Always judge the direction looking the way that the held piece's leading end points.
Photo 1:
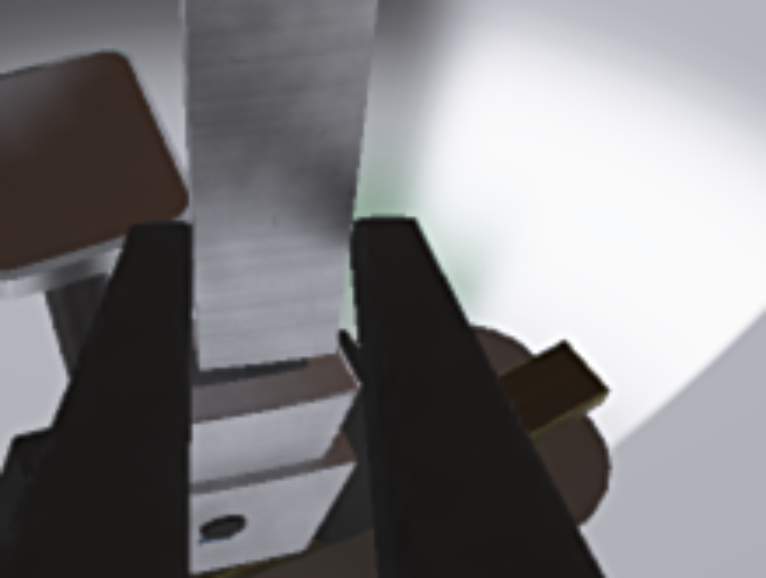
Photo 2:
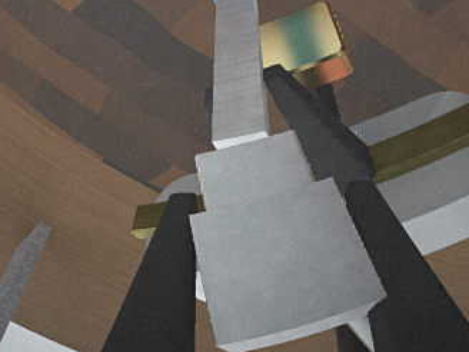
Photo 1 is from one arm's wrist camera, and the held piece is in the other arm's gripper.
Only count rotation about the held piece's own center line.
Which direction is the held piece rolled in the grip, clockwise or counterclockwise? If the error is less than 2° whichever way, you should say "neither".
counterclockwise
